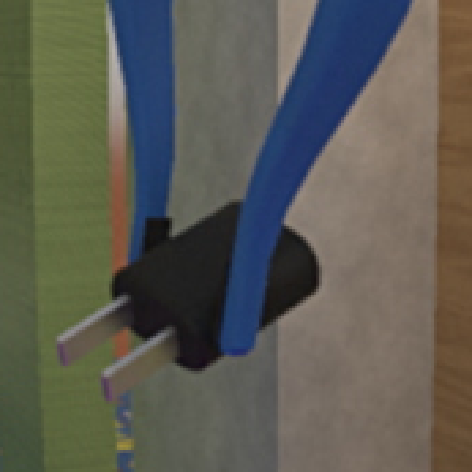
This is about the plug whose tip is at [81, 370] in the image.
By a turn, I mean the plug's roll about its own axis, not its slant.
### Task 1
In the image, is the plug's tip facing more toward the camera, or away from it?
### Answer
toward
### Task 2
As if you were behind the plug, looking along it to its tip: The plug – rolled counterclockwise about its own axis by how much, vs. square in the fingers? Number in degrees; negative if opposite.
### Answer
15
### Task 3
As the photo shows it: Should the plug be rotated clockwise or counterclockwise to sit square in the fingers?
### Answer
counterclockwise
